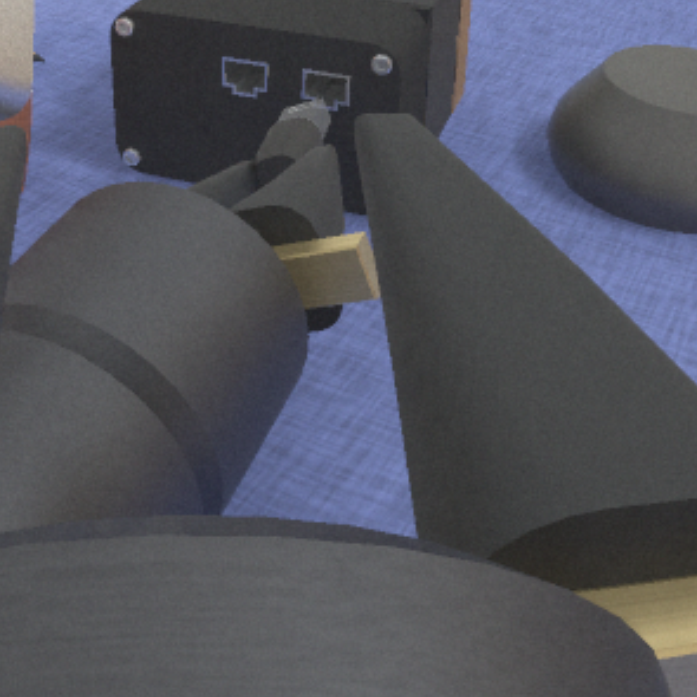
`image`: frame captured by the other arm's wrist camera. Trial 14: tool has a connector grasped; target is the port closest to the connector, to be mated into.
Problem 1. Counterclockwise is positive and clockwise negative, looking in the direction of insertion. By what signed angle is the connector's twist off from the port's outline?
+22°

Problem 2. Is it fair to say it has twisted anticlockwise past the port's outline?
Yes

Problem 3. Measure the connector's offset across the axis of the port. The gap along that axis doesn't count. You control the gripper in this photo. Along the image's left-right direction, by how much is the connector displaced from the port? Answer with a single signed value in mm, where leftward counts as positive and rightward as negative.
+1.2 mm

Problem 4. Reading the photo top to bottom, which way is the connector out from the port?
Toward the bottom

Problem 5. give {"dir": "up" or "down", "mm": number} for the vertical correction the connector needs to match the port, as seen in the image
{"dir": "up", "mm": 3.1}

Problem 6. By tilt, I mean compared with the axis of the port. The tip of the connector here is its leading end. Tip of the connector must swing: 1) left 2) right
2

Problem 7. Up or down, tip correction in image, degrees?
Down 2°

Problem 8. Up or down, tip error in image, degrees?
Up 2°

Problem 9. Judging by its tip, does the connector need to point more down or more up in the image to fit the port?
down
